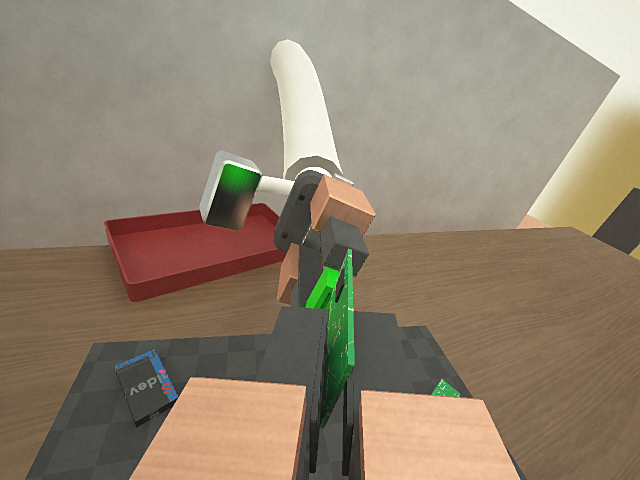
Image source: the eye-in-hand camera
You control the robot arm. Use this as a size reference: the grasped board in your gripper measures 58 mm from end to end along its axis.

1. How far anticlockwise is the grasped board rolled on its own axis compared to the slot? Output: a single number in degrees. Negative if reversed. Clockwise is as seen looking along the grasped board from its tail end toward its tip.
9

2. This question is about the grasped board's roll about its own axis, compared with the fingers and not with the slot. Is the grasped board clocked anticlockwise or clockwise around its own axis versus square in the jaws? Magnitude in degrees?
clockwise, 15°

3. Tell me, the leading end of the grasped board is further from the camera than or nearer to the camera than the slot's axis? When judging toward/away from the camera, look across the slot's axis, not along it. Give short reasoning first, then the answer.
Tip at [340, 273], slot at [319, 312]
Gap along the axis ≈ 0.2 mm
Pushed straight in, it lands at [340, 273]
Its miss has a component of 41.7 px nearer to the camera
Scale that way ≈ 1.85 px/mm
Offset = 41.7 / 1.85 = 22.5 mm
Answer: nearer

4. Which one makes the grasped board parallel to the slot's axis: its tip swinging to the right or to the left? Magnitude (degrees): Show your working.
Tip at [340, 273]
50 mm back along its center line: [336, 371]
If it were straight, that would be at [336, 371]
The difference has a component of 0.0 px to the left
At about 3.78 px/mm, that's 0.0 / 3.78 = 0.0 mm
Its tail end leans asin(0.0 / 50) = 0° that way
Answer: 0°

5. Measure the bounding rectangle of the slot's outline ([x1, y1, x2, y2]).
[307, 292, 333, 331]

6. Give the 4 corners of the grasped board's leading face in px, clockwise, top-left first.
[348, 248], [351, 249], [334, 295], [330, 294]

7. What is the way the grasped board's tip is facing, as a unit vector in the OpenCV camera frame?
[0.06, -0.42, 0.91]
